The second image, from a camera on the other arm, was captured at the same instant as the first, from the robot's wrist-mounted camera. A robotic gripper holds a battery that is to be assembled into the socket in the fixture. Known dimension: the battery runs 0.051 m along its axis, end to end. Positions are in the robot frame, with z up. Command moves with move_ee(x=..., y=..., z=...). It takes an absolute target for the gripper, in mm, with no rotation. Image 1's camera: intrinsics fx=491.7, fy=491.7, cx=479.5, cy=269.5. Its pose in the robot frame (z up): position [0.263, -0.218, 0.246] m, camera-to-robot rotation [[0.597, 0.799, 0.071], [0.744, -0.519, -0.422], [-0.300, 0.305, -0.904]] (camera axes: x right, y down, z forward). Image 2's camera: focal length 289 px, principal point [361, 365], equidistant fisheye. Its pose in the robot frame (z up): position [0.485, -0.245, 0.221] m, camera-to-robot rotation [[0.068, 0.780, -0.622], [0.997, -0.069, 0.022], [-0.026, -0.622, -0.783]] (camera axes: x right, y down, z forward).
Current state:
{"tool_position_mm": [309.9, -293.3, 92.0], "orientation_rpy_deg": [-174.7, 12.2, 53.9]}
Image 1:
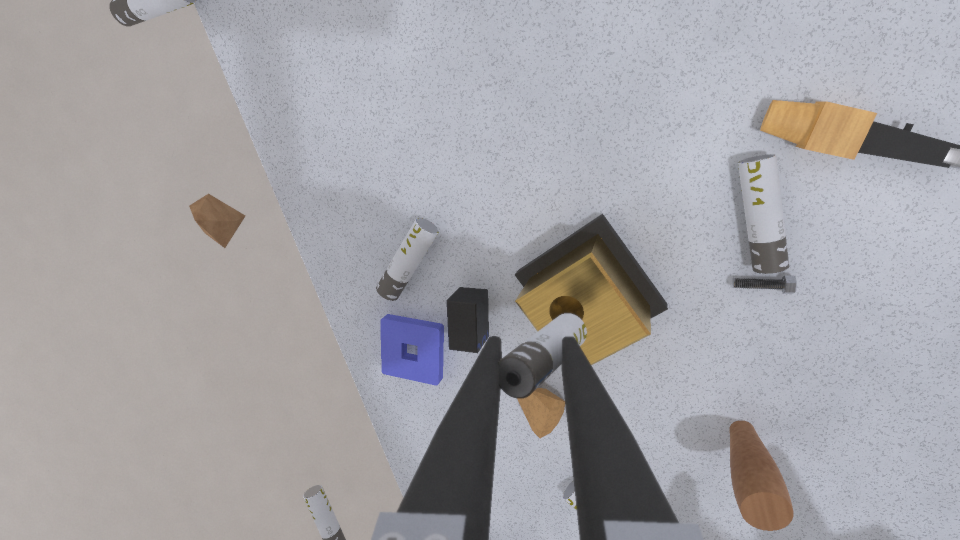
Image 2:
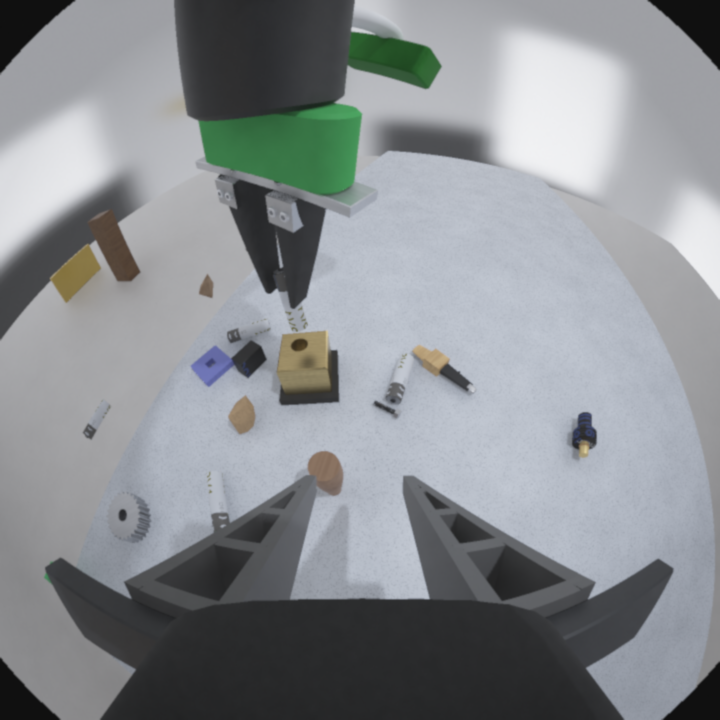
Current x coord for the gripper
309.9 mm
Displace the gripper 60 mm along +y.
move_ee(x=309.9, y=-233.3, z=92.0)
